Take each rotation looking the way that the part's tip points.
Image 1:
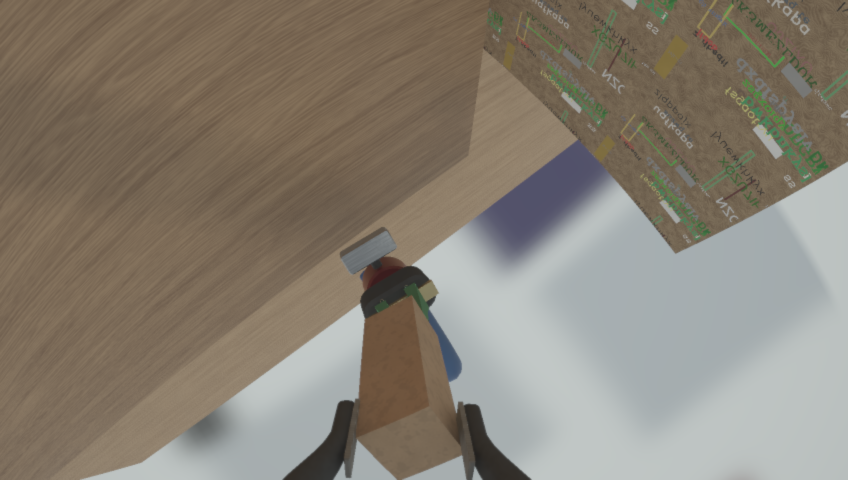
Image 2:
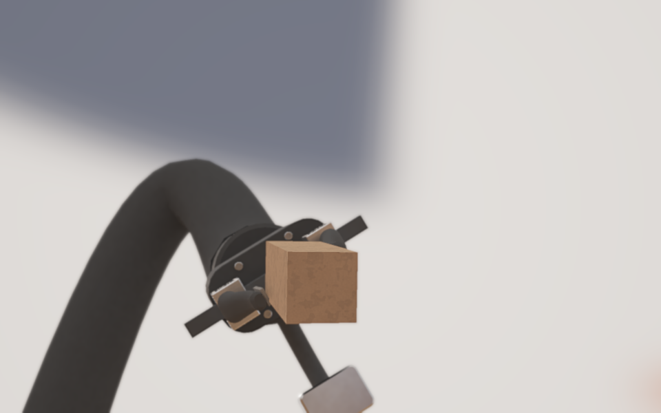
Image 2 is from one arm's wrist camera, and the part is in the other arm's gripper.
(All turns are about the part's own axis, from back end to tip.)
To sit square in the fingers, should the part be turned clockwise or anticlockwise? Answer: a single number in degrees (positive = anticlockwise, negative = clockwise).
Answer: -31.7
